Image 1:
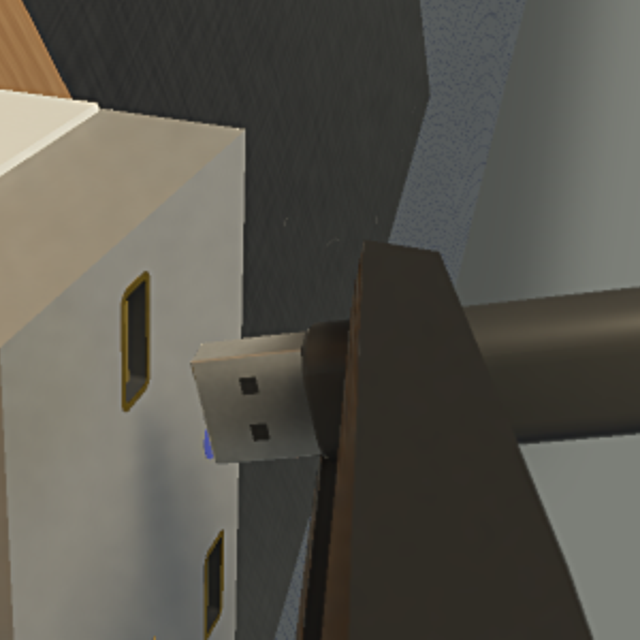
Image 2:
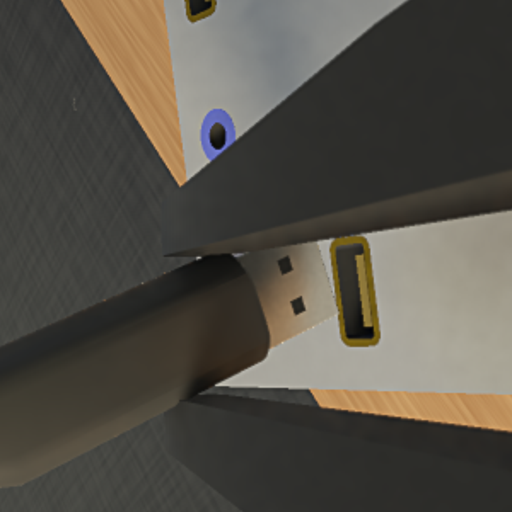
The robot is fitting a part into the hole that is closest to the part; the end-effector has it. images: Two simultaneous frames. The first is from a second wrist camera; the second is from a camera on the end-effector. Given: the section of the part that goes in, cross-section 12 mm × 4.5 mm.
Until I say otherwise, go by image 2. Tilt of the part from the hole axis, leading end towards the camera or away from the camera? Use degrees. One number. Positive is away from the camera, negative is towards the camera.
-8
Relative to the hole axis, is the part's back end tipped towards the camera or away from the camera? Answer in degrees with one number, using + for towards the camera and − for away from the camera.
-8
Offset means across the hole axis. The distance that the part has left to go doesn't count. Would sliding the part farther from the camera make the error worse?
No
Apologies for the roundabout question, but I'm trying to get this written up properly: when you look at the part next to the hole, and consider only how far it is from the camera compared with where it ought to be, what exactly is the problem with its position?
It's too close to the camera
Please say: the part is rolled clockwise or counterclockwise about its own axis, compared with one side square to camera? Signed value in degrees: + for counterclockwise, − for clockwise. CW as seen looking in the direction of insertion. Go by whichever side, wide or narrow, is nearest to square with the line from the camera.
-14
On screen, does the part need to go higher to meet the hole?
No
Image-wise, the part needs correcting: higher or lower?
Lower
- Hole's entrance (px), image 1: [135, 341]
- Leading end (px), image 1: [207, 403]
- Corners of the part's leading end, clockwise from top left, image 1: [200, 342], [225, 443], [214, 465], [188, 361]
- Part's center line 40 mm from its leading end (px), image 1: [593, 364]
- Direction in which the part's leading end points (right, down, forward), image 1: [-0.97, 0.14, 0.21]
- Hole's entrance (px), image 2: [354, 291]
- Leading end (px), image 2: [315, 269]
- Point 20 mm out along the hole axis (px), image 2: [240, 311]
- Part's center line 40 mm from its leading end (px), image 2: [38, 401]
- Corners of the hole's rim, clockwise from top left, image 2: [334, 246], [363, 242], [375, 338], [346, 339]
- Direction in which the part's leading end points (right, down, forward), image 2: [0.81, -0.37, 0.46]
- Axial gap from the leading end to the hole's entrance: 9.5 mm
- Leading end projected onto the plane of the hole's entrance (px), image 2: [368, 261]
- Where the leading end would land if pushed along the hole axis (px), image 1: [123, 386]
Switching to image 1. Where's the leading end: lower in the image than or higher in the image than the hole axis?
Lower
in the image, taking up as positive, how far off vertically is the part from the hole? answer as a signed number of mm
-4.9 mm
